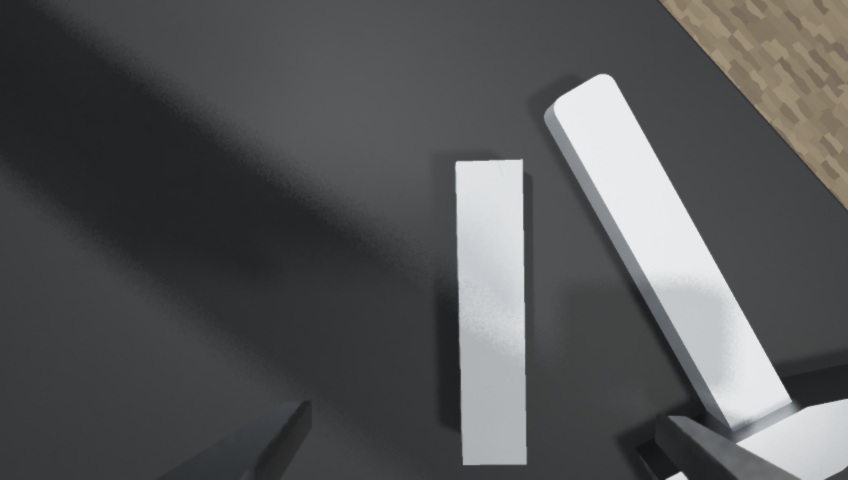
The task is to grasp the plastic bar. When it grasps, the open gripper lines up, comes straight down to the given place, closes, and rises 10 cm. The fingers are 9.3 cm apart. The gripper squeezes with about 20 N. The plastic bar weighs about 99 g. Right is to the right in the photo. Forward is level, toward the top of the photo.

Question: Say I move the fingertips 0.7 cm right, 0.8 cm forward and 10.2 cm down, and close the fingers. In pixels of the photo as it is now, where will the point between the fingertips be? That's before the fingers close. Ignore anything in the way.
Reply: (482, 312)

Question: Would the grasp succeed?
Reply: Yes

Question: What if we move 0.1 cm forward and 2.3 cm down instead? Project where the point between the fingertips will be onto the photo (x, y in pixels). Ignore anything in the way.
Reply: (476, 388)

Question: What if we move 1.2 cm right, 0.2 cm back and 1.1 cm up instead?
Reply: (531, 449)

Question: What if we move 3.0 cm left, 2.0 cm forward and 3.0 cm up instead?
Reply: (349, 387)

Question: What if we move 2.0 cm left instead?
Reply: (408, 418)
